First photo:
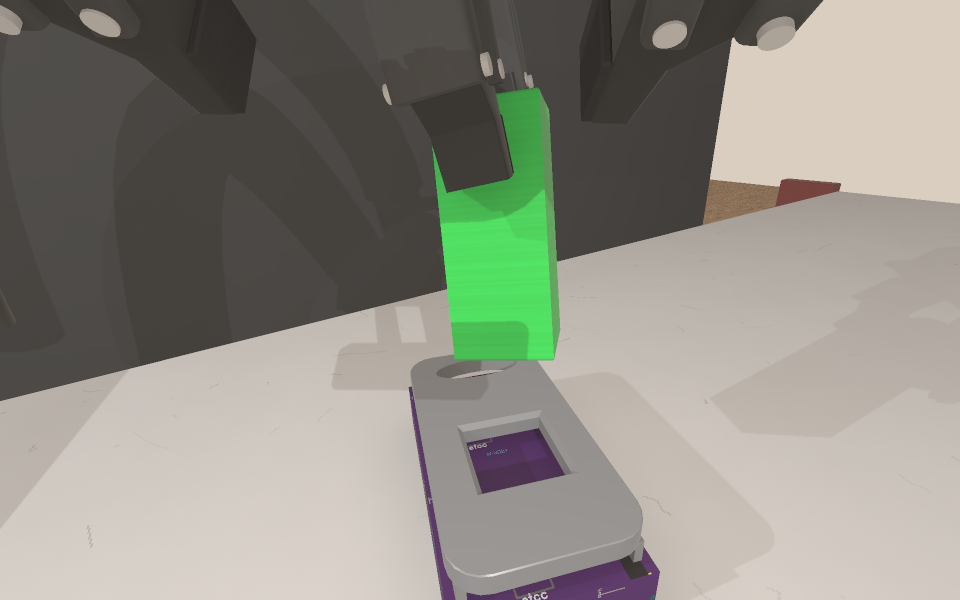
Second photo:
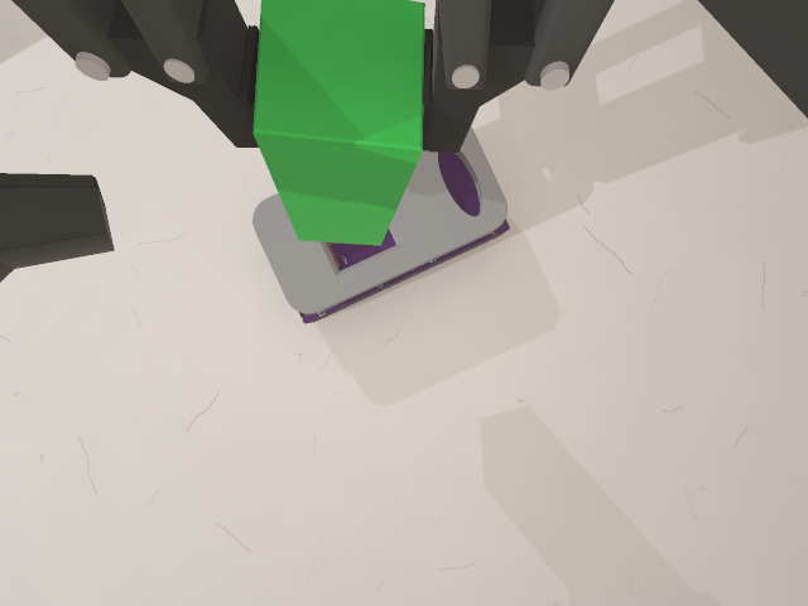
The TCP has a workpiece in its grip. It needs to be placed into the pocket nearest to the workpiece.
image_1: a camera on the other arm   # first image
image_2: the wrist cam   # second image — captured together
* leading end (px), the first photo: x=511, y=344
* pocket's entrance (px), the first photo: x=513, y=447
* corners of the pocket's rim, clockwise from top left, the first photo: x=462, y=428, x=538, y=413, x=572, y=469, x=482, y=489
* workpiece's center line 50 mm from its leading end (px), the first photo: x=500, y=197
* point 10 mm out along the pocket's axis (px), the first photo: x=513, y=426
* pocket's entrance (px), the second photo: x=353, y=228
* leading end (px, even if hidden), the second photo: x=342, y=204
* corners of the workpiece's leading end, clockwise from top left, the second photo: x=304, y=163, x=381, y=171, x=379, y=244, x=300, y=239
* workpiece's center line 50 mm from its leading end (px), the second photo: x=342, y=137
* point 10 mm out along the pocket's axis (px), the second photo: x=350, y=224
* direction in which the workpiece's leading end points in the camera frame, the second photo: [-0.17, 0.09, 0.98]
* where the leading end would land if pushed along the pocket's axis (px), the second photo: x=356, y=227
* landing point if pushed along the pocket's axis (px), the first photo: x=513, y=444

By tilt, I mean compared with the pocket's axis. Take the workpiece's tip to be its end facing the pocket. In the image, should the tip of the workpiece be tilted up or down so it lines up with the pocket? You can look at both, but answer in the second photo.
up

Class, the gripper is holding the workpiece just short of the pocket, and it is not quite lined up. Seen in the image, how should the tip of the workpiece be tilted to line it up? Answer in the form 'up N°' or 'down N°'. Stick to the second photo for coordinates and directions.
up 5°

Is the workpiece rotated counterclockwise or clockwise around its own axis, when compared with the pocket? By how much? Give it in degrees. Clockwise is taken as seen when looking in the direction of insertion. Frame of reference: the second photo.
clockwise, 27 deg

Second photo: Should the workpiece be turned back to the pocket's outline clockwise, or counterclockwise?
counterclockwise

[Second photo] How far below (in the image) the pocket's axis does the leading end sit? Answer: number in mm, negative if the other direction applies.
-0.4

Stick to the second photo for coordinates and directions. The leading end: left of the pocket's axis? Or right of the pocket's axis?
right
